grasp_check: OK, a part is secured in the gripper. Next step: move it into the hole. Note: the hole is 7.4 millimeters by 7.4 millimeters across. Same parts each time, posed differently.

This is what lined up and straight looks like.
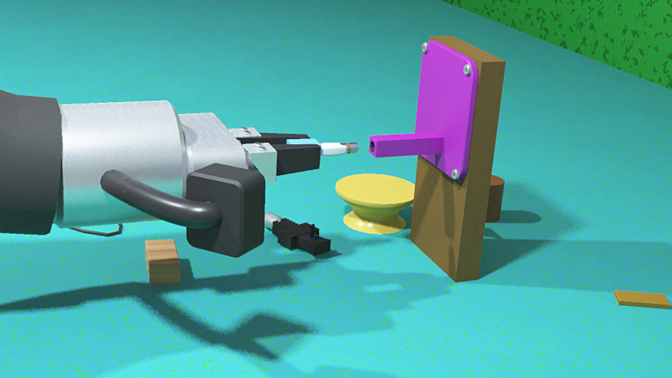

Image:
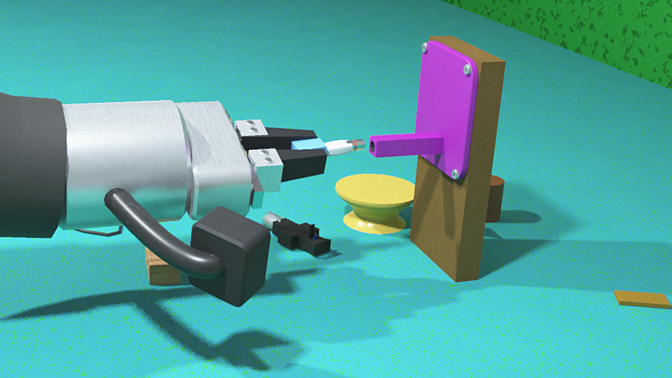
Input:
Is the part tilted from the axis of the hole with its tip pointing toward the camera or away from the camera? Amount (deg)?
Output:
toward, 1.7 degrees
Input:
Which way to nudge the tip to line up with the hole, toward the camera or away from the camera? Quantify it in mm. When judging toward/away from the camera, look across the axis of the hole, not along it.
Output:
away, 9.8 mm
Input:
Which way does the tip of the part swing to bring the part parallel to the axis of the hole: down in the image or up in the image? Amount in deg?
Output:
down, 5.2 degrees
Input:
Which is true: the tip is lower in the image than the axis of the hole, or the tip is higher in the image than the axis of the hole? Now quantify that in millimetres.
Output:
higher, 2.2 mm
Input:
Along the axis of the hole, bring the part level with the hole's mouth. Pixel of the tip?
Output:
(378, 143)
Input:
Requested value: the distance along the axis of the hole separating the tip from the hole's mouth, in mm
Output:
10.5 mm

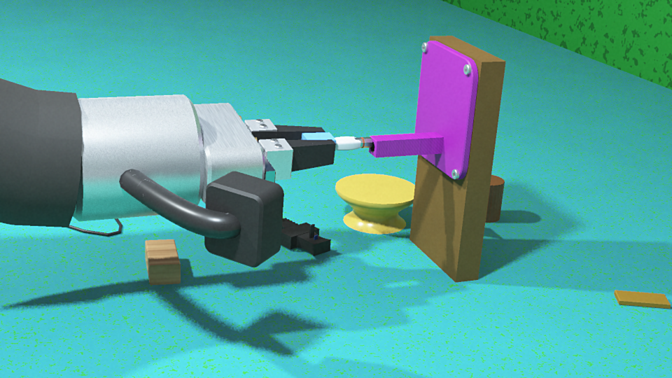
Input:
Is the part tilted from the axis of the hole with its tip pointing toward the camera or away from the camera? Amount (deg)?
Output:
0.0 degrees
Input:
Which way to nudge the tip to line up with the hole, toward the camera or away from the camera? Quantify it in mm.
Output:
toward, 1.8 mm
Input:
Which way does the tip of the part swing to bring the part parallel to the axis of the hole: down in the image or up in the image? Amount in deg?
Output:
0.0 degrees
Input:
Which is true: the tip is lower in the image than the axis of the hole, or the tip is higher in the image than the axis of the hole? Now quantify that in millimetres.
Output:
higher, 3.1 mm
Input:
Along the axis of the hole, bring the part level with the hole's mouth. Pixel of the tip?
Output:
(371, 142)
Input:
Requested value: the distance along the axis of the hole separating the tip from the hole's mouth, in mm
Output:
0.1 mm

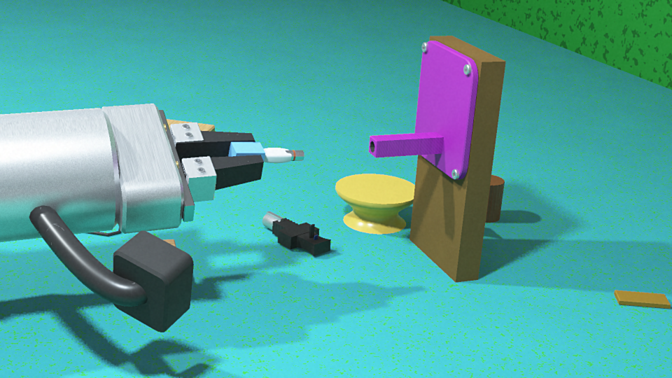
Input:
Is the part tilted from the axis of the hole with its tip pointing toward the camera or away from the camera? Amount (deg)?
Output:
away, 1.5 degrees
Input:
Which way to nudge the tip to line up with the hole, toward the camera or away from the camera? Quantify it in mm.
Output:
away, 5.1 mm
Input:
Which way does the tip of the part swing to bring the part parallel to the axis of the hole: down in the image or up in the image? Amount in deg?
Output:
up, 3.3 degrees
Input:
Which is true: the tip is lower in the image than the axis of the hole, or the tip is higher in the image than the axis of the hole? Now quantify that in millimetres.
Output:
lower, 2.8 mm
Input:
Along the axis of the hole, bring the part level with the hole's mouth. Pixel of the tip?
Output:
(375, 150)
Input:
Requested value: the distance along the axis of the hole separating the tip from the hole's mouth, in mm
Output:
49.9 mm

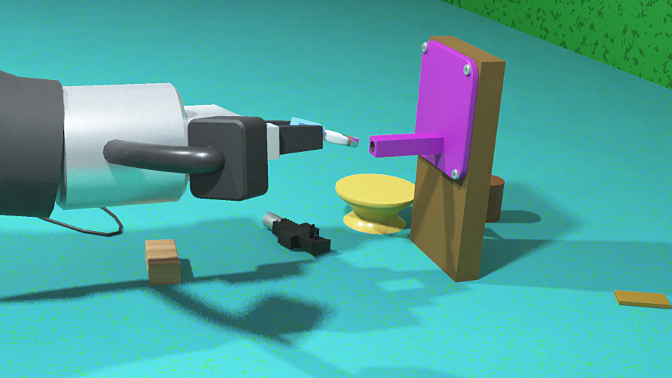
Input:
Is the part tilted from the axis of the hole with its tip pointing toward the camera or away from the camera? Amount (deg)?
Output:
away, 4.1 degrees
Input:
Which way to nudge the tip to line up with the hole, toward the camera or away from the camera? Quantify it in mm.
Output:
toward, 3.3 mm
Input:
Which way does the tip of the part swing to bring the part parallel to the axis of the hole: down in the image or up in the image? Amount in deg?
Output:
up, 14.6 degrees
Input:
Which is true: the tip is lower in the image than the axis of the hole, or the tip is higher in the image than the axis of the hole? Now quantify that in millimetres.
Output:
higher, 3.0 mm
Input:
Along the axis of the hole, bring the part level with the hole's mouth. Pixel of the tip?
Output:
(370, 142)
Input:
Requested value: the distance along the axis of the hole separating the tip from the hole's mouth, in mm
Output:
9.3 mm
